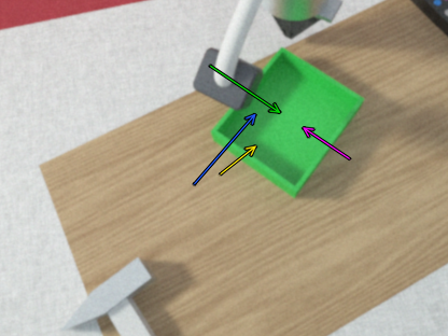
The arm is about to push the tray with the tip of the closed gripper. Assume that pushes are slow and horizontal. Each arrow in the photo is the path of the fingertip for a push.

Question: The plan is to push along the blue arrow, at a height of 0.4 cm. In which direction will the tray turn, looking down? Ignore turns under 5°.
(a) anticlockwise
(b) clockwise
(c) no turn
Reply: b
